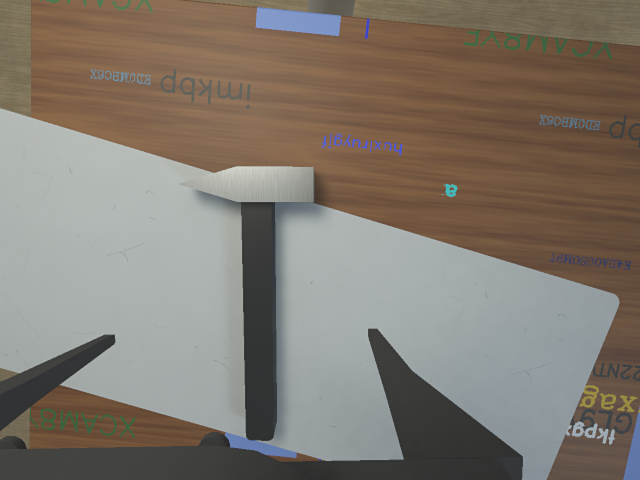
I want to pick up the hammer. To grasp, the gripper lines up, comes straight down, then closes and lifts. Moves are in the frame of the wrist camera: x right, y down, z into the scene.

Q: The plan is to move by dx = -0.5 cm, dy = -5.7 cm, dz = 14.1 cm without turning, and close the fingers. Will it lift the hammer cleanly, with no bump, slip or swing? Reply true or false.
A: true
